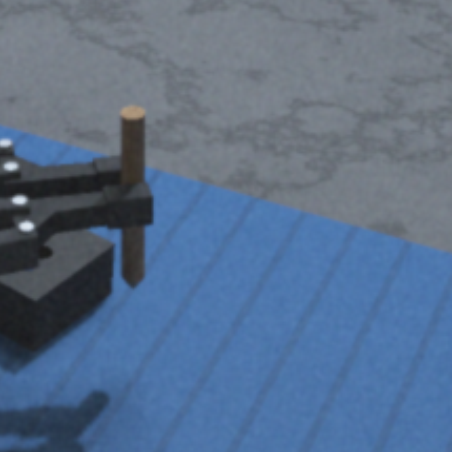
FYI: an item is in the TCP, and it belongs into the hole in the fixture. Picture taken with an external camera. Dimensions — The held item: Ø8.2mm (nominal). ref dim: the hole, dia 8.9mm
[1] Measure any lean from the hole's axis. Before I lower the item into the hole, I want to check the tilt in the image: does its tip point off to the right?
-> Yes

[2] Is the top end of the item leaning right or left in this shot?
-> Left.

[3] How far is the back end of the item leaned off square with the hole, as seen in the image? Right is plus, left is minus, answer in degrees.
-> -4°

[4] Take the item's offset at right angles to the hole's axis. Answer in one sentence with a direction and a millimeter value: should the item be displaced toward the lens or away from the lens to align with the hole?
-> It should be displaced 30 mm away from the lens.

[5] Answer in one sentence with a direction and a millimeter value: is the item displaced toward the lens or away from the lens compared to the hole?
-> It is displaced 30 mm toward the lens.

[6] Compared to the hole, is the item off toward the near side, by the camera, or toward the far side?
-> Toward the near side, 30 mm.

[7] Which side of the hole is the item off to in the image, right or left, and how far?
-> Right, 34 mm

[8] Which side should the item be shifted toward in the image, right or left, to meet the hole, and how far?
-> Left, 34 mm
